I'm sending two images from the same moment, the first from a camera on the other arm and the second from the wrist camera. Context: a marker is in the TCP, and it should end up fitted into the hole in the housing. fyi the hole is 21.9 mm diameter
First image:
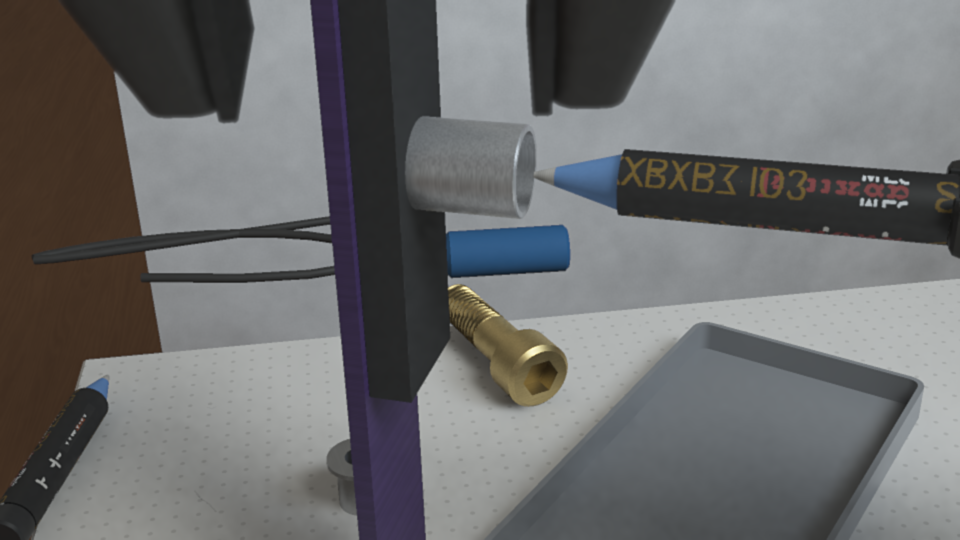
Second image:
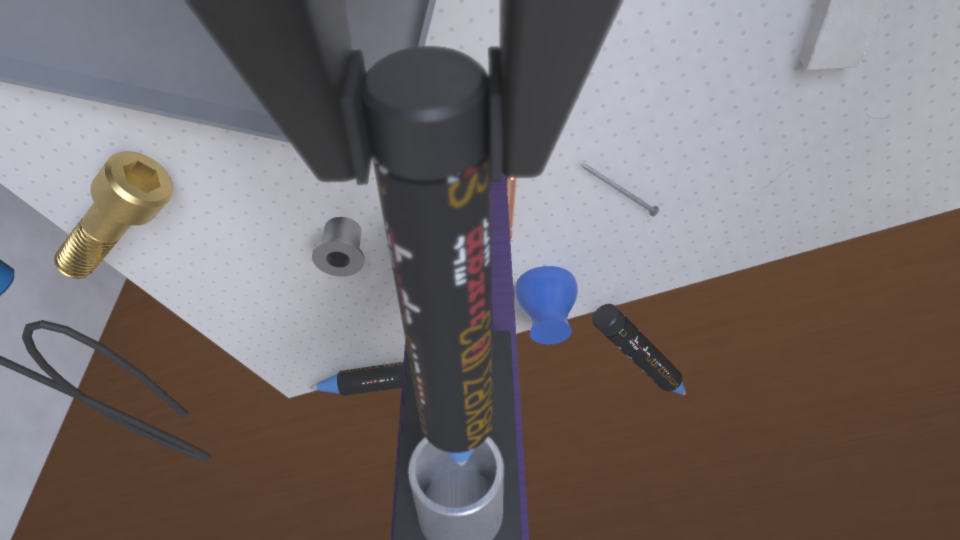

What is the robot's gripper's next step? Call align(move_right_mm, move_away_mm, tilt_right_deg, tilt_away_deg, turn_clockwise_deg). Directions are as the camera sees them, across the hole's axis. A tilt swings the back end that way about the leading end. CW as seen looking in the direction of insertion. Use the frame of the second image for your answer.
align(-1.5, 0.1, 0, 0, 0)

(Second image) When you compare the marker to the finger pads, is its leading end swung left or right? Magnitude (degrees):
0°
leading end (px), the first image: [534, 174]
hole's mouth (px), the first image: [526, 171]
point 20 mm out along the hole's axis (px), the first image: [599, 178]
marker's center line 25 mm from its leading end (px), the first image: [627, 182]
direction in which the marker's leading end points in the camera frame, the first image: [-0.96, -0.10, 0.26]
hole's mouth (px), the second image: [456, 467]
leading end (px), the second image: [461, 463]
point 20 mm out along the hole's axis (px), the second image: [452, 432]
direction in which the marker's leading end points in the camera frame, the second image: [0.03, 0.66, 0.75]
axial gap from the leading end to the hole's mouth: 2.7 mm
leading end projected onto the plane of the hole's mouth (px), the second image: [461, 467]
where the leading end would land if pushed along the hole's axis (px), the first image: [524, 174]
